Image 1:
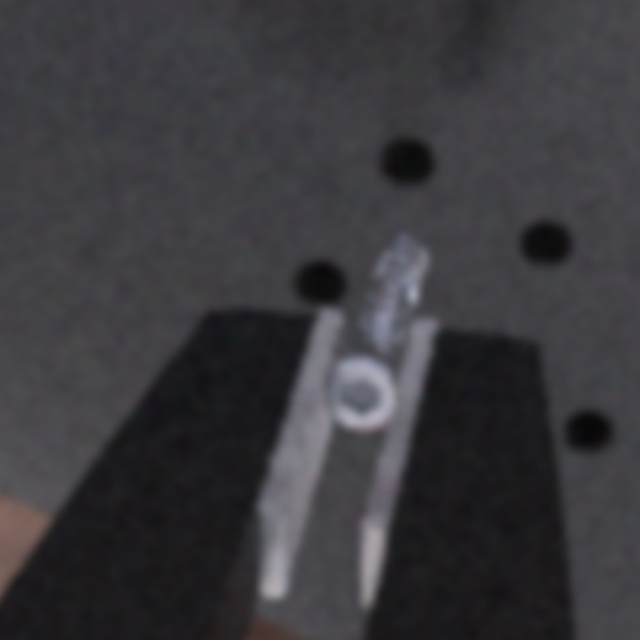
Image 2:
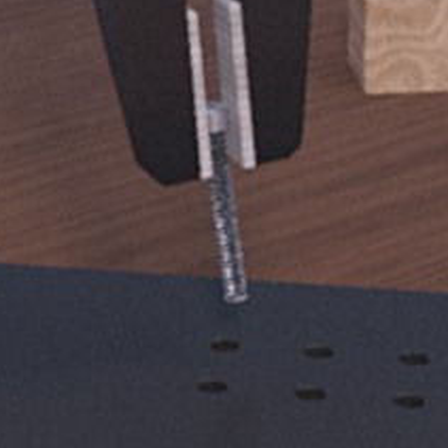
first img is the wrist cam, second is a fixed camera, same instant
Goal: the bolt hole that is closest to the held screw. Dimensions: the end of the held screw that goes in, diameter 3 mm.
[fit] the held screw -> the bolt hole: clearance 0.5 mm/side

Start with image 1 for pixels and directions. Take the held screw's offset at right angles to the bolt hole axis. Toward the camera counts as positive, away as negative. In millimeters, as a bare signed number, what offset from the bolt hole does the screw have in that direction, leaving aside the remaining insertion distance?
-3.5
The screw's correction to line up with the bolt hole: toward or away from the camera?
Toward
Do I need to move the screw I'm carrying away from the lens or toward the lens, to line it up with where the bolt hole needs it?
I need to move it toward the lens.
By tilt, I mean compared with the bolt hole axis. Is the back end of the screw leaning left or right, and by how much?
Left, 5°
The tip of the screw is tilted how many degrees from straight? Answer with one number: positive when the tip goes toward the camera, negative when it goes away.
-9°
